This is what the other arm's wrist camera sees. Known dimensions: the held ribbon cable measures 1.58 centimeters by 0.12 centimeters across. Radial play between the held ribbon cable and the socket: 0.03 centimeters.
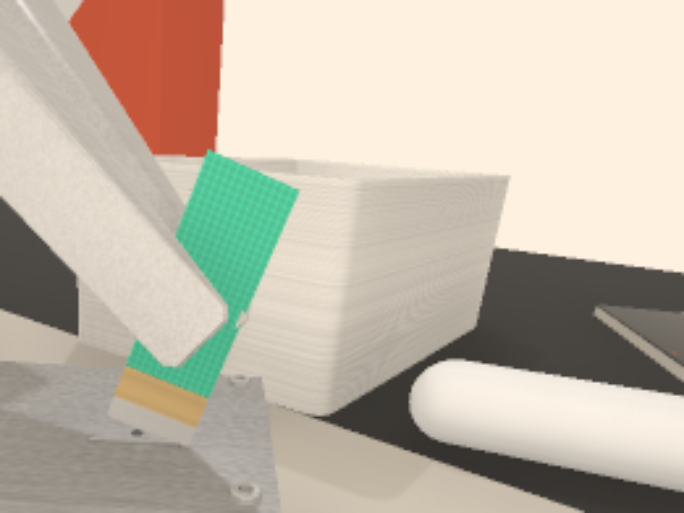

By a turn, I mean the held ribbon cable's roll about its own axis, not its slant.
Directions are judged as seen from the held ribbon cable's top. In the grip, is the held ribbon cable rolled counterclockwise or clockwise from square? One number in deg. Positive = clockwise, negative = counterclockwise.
-27

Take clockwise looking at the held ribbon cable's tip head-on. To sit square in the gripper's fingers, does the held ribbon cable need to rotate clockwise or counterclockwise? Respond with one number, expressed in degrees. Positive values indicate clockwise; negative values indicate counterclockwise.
-27

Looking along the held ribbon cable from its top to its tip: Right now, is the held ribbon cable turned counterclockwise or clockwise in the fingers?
counterclockwise

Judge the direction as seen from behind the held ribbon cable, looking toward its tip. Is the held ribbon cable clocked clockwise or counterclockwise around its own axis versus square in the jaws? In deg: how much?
counterclockwise, 27 degrees

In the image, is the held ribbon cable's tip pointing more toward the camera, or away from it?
away
